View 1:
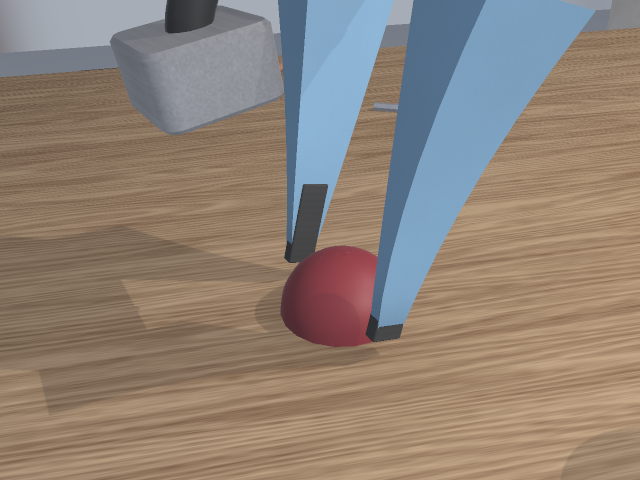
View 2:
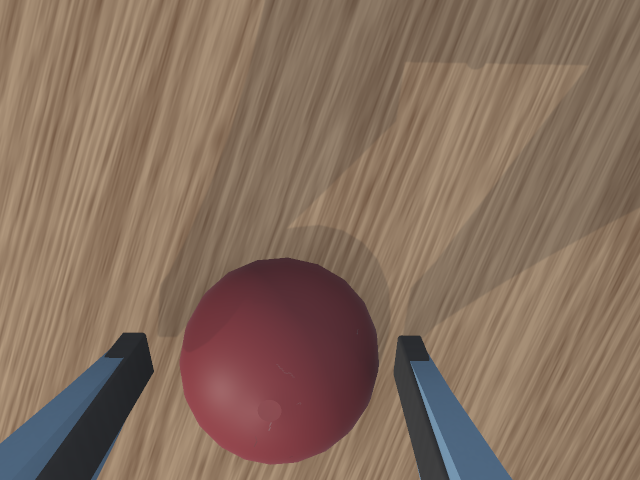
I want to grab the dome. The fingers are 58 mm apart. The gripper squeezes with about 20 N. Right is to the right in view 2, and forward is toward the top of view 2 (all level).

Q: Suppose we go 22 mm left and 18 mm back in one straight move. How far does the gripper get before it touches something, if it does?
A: About 6 mm
